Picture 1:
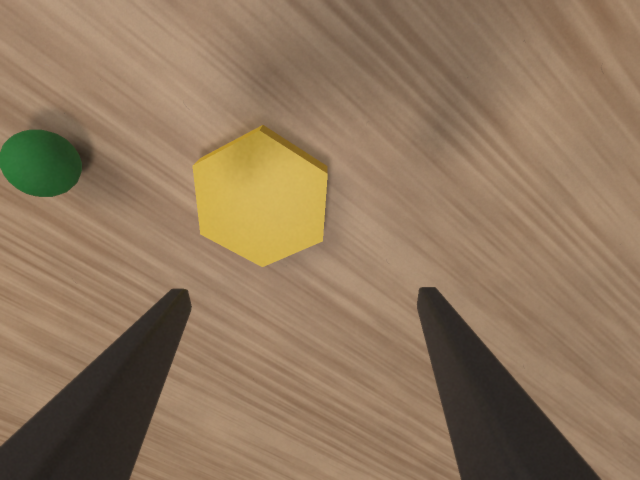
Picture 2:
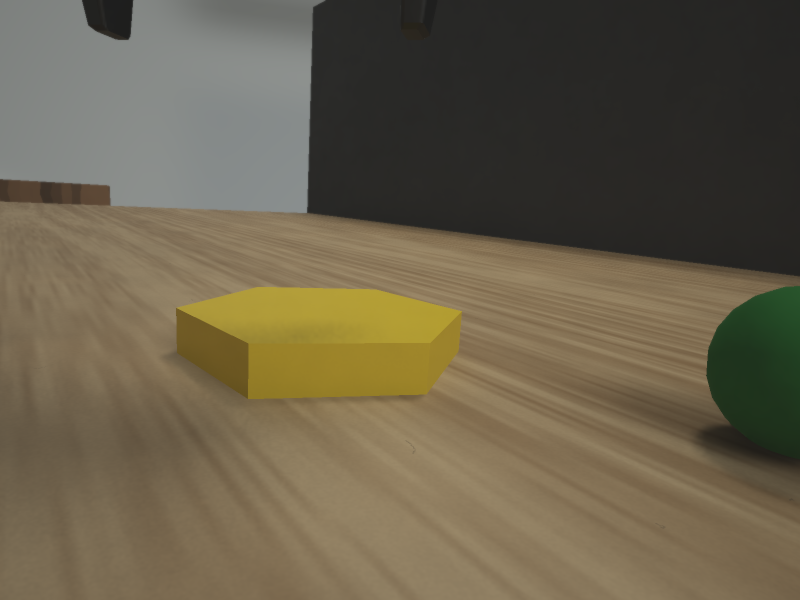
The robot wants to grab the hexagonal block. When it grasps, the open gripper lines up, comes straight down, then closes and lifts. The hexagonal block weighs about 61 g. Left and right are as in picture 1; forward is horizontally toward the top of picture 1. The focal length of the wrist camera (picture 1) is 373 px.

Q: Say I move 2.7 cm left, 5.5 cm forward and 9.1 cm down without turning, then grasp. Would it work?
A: No.
